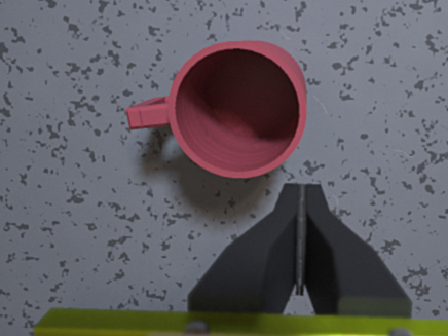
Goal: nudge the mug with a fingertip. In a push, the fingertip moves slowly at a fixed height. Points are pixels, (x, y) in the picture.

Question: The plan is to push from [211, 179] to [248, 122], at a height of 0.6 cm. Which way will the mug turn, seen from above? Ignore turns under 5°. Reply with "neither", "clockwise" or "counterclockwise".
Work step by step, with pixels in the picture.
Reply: In the picture, it goes mostly up.
The center of mass is at [239, 100]. Projected to the push's height, it's at [245, 94].
The push's line passes right of the center of mass.
Pushing up, right of the center of mass, turns it counterclockwise.
Answer: counterclockwise
